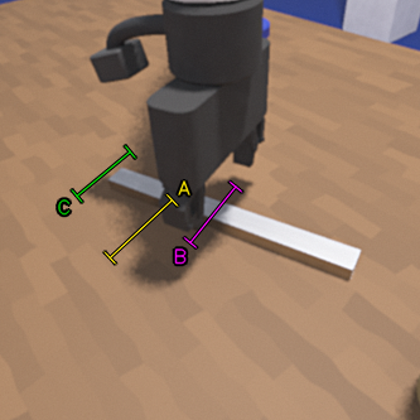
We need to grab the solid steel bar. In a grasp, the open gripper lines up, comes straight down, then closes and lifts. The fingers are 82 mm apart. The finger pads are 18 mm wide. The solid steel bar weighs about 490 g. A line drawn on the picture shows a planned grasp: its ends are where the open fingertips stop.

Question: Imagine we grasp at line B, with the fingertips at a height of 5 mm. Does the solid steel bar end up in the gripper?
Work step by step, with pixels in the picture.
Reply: Open fingertips: (190, 242) and (235, 186)
Way in: clear.
The fingers overlap it by 8 mm from their tips.
Width at the pads: 20 mm
Once gripped, the pads press on it head-on.
Weight: about 490 g
Center of mass: (218, 215), 6 mm horizontally from the middle of where it's gripped
The pads can hold that.
Answer: Yes
